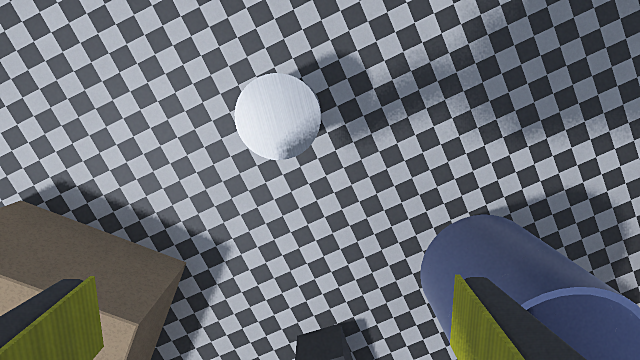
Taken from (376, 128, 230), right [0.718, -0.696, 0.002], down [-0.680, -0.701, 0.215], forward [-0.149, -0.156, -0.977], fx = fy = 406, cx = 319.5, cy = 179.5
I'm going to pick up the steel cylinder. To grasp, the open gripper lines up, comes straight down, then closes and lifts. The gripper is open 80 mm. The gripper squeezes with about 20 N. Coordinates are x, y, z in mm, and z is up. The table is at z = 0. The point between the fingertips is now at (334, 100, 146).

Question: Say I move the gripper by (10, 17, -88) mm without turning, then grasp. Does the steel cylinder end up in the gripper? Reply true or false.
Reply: false
